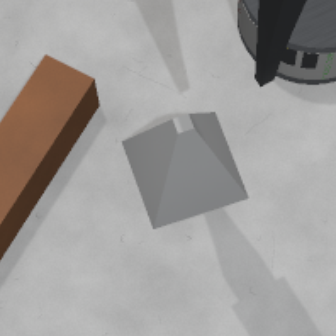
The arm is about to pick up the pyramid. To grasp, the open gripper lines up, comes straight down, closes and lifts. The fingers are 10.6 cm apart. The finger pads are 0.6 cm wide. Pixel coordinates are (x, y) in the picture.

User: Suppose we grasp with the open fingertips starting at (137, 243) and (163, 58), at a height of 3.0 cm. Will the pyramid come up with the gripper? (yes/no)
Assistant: no
